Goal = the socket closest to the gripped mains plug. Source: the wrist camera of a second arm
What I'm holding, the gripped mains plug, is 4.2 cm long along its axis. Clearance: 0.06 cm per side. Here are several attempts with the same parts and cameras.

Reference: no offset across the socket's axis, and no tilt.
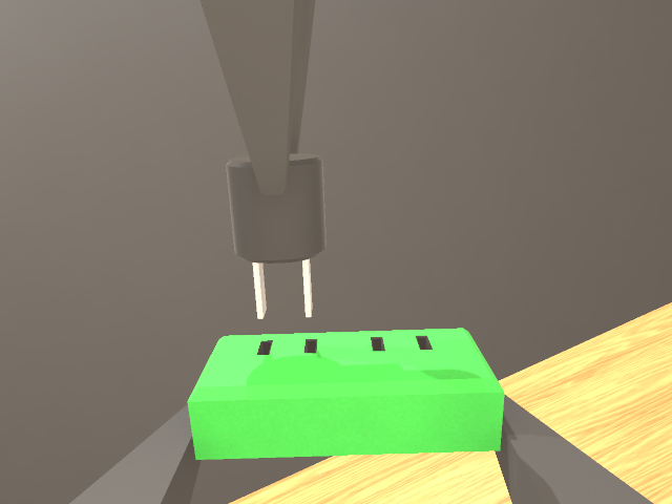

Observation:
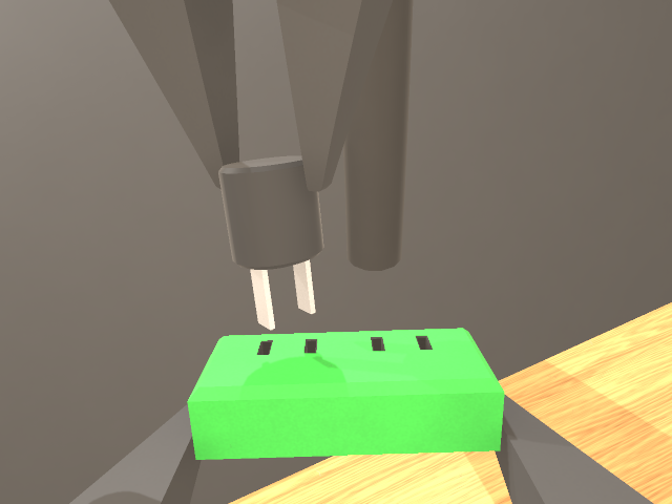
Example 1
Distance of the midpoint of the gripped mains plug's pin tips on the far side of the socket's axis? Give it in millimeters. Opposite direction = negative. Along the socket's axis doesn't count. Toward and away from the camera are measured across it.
-1.7
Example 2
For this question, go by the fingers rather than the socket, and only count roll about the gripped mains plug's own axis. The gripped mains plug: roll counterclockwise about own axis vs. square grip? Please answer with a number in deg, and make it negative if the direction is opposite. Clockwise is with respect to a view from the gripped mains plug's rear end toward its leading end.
-28.5
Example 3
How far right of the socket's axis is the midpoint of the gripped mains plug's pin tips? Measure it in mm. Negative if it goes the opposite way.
0.4
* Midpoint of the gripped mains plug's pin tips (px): (287,318)
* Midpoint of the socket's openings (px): (288,346)
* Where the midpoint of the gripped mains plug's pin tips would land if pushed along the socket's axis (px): (289,349)
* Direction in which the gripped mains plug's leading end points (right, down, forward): [0.09, 0.95, 0.29]

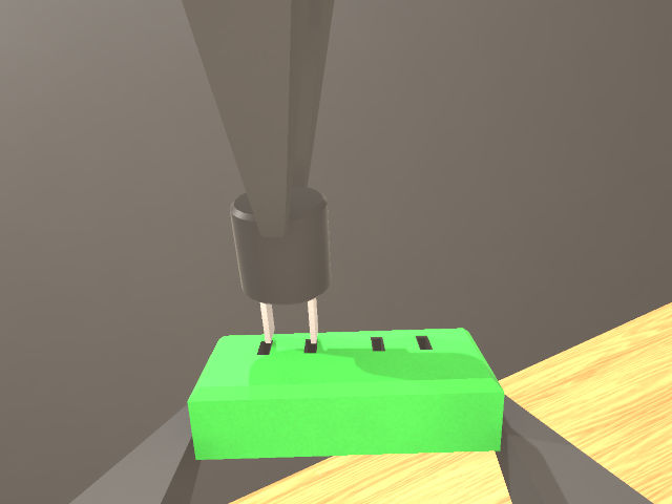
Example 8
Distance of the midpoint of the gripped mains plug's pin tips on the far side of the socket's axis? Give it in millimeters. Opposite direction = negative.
3.5
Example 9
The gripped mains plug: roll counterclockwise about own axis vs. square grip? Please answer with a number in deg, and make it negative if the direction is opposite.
0.1
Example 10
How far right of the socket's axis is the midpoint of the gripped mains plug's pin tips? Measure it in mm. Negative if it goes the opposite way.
1.4
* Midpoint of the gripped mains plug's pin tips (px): (292,337)
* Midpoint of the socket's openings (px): (288,346)
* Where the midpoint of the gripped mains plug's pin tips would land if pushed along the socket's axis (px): (292,340)
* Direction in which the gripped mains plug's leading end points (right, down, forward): [0.04, 0.88, 0.47]

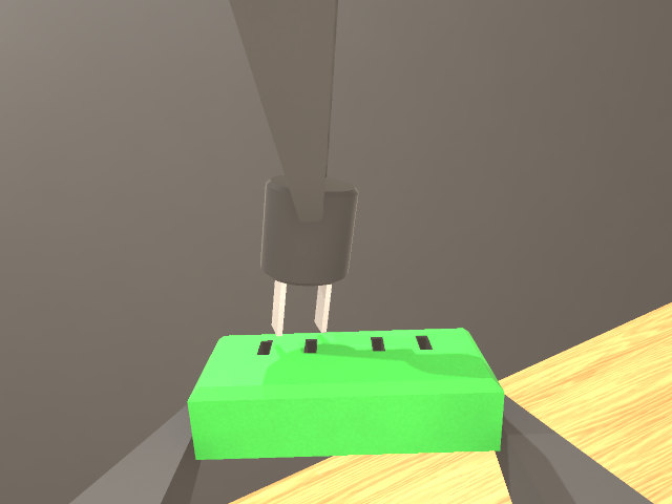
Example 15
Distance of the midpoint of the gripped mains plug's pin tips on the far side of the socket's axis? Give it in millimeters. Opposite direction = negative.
2.7
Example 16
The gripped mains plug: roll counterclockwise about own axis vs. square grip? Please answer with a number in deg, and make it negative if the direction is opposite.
20.6
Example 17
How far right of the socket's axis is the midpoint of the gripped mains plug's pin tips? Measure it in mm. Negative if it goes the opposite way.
3.3
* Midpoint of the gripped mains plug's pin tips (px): (298,329)
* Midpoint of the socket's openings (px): (288,346)
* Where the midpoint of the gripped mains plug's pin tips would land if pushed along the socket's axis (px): (299,341)
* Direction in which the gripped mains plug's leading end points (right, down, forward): [-0.11, 0.94, 0.32]

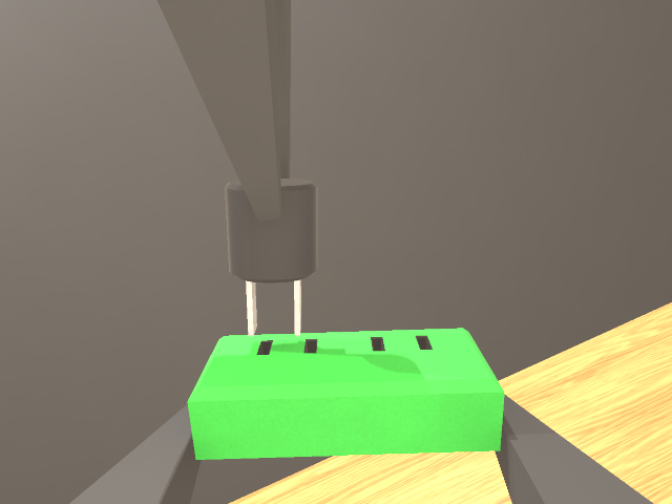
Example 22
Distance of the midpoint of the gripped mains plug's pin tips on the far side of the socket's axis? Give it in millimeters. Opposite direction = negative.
2.9
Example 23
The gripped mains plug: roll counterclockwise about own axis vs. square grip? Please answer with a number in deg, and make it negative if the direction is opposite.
0.0
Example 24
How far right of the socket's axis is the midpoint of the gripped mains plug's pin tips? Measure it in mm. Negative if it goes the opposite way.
-3.1
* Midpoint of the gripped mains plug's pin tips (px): (275,332)
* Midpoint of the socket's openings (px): (288,346)
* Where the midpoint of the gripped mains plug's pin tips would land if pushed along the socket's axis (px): (276,342)
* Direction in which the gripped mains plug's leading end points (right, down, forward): [-0.01, 0.97, 0.25]

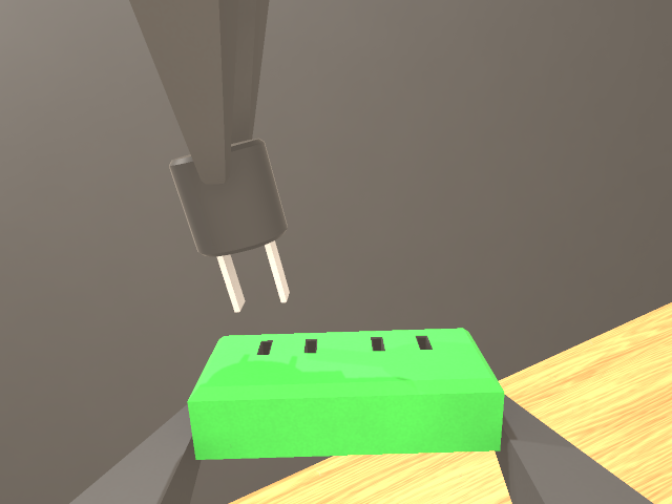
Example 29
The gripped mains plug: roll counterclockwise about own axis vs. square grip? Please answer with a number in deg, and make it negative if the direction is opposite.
-1.7
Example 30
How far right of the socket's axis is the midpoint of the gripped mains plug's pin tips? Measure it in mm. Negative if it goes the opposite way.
-5.8
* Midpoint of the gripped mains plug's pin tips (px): (263,303)
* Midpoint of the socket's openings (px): (288,346)
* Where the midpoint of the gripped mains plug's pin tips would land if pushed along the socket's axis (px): (266,347)
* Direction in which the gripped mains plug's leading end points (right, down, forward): [0.23, 0.93, 0.29]

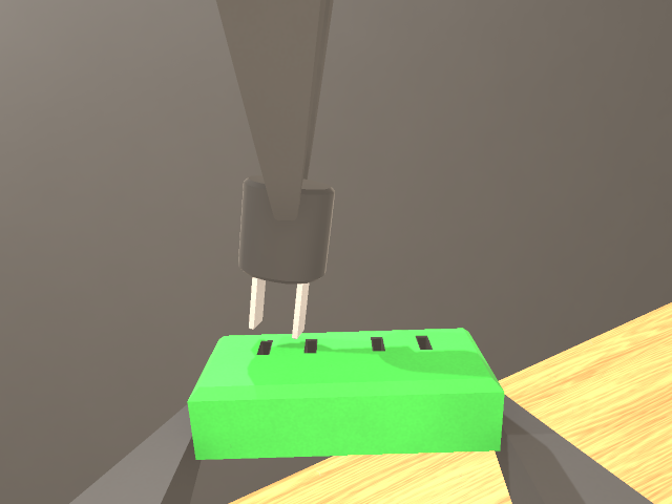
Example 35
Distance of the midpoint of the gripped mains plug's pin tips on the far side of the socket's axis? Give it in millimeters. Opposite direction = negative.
3.5
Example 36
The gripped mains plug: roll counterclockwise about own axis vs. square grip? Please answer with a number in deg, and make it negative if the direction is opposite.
-14.2
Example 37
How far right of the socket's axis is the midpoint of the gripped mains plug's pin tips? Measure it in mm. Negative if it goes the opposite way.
-2.8
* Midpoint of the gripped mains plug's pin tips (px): (276,330)
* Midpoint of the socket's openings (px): (288,346)
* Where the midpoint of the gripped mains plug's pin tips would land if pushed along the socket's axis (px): (277,341)
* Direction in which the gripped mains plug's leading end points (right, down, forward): [-0.12, 0.96, 0.27]

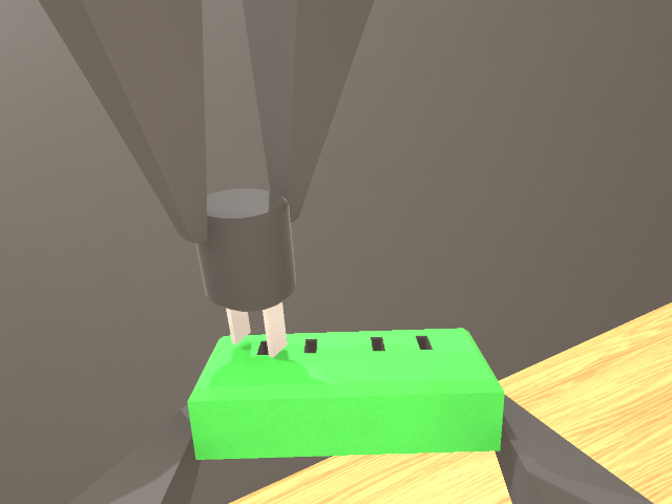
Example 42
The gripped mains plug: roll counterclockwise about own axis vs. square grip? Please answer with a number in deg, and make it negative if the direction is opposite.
16.5
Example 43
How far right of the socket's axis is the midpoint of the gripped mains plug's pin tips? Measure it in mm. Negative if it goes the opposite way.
-7.7
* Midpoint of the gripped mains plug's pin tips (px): (259,344)
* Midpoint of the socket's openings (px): (288,346)
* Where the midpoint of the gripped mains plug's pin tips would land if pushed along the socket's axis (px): (259,348)
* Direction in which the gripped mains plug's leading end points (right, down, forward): [0.05, 0.89, 0.45]
